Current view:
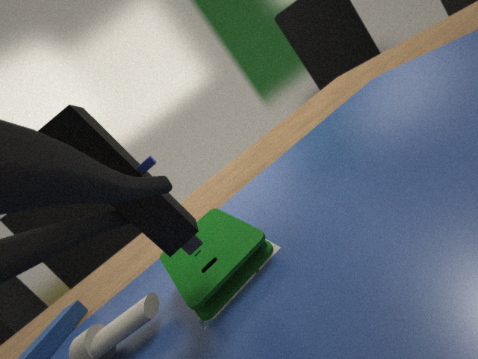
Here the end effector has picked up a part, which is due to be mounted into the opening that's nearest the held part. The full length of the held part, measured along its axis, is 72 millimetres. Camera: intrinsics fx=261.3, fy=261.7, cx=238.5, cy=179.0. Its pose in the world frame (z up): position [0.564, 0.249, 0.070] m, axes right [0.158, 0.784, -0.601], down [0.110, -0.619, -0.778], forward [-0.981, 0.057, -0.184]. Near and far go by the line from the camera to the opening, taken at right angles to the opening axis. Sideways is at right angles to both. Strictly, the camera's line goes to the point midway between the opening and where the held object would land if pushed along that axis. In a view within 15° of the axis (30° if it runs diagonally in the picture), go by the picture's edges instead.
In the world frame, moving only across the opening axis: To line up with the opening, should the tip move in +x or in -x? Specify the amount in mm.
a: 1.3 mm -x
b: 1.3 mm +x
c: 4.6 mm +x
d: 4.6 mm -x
a
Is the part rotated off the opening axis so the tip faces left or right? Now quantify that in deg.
Right, 5.7°
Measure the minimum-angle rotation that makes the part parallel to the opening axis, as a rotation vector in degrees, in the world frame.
[-7, 5, 1]
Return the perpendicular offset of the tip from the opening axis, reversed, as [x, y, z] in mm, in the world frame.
[-1.3, -0.5, 0.3]
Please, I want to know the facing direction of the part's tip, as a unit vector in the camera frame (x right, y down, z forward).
[0.63, 0.72, 0.31]
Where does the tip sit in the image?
(196,248)
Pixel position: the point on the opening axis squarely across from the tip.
(194,247)
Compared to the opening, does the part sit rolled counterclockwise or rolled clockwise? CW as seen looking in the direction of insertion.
Clockwise
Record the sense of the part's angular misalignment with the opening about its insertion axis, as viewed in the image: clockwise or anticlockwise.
clockwise
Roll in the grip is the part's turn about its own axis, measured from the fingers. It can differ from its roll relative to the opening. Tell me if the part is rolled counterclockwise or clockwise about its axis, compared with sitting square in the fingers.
Counterclockwise
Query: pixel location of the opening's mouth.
(209,264)
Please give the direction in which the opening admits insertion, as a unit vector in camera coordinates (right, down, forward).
[0.51, 0.77, 0.38]
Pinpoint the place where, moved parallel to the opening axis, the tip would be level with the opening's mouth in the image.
(210,265)
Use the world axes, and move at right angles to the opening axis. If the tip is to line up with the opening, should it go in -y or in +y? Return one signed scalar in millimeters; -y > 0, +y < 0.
0.5
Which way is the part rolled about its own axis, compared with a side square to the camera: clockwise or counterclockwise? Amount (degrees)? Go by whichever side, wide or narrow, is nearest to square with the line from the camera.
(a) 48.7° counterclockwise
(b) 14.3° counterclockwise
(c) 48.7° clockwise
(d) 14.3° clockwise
d
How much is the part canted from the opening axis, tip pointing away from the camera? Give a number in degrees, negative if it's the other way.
-6.4
